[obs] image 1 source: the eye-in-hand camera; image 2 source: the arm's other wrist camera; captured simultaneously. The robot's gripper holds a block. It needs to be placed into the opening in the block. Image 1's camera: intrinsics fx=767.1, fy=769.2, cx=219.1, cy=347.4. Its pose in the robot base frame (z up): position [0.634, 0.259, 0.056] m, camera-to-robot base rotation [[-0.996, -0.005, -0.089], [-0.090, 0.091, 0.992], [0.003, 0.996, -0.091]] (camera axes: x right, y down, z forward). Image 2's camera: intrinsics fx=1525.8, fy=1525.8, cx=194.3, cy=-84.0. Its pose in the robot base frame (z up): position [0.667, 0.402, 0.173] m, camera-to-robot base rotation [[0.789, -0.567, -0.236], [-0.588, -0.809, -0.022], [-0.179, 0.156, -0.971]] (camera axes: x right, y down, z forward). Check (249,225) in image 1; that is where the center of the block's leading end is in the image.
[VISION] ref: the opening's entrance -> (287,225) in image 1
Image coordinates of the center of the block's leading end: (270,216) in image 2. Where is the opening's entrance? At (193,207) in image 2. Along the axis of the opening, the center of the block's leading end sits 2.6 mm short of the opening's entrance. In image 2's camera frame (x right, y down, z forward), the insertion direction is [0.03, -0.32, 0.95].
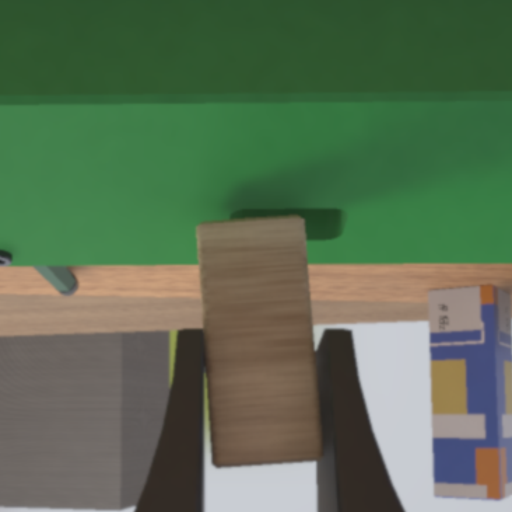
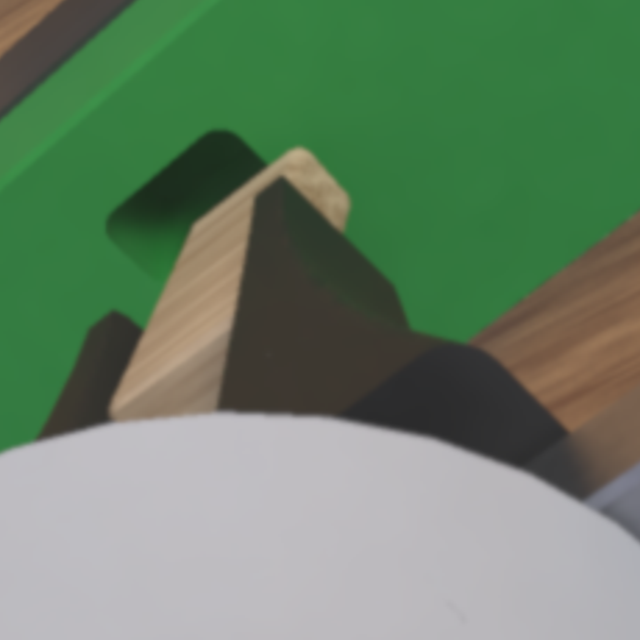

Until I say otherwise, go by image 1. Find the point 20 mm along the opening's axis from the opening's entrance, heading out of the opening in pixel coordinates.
(291,348)
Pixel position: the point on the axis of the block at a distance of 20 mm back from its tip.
(259,360)
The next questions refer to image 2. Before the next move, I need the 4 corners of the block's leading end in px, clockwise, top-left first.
(195,229), (300,148), (347,202), (241,281)
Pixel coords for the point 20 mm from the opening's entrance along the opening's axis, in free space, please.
(187,318)
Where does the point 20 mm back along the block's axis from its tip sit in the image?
(236,311)
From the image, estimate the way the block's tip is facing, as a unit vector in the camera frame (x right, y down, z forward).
[0.20, -0.23, 0.95]
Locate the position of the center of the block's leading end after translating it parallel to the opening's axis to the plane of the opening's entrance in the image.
(270,203)
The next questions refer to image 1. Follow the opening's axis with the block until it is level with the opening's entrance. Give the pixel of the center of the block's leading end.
(248,209)
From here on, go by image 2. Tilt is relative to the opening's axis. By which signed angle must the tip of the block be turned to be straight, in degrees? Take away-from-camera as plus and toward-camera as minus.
-5°
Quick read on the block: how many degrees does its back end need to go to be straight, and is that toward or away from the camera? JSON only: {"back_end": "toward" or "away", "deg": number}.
{"back_end": "away", "deg": 5}
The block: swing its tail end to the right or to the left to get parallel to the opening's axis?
Right
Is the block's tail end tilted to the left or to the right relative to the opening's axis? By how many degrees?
10° left
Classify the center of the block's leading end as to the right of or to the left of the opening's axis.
Right
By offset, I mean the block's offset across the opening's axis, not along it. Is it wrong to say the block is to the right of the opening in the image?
No
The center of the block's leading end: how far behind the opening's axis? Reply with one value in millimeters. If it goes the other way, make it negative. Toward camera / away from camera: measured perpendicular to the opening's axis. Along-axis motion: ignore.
-0.5
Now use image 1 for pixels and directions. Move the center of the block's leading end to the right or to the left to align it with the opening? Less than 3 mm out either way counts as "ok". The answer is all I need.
Right
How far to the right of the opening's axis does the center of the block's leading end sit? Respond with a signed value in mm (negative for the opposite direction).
-5.8
